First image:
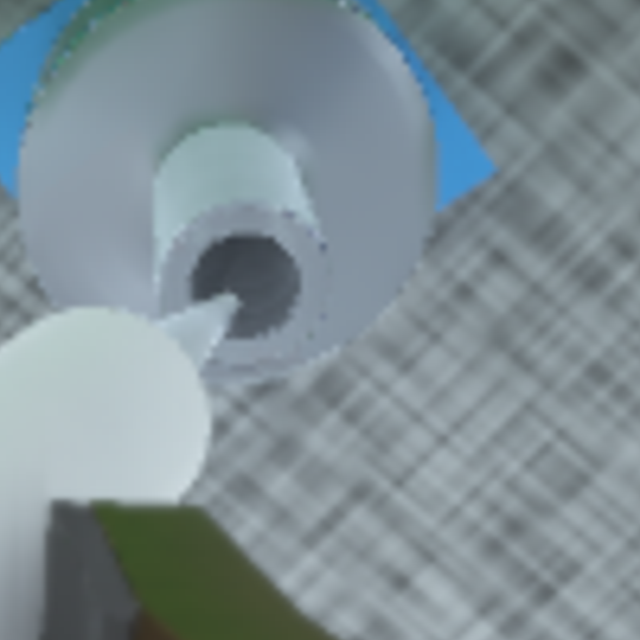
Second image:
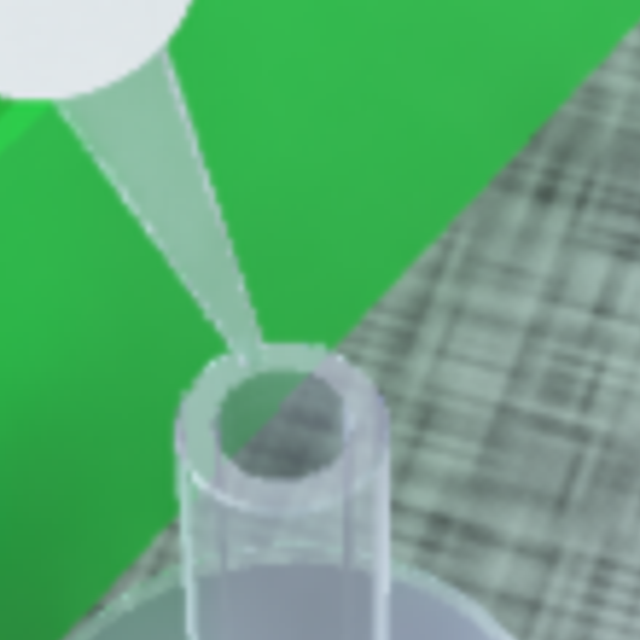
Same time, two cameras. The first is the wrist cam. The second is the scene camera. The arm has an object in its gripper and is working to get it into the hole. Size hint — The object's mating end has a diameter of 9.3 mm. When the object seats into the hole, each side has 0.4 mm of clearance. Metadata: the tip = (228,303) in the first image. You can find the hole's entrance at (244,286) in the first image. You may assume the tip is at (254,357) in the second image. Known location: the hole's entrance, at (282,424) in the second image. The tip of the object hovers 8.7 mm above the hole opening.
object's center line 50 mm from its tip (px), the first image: (73,439)
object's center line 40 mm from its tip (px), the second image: (85,28)
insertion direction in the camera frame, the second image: [-0.07, 0.59, 0.81]
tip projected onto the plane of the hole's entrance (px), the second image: (256,427)
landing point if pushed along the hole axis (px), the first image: (224,281)

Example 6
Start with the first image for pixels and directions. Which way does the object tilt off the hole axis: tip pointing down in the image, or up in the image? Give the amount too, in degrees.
down, 1 degree

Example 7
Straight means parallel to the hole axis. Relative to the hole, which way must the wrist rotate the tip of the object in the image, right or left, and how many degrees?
Left, 15 degrees
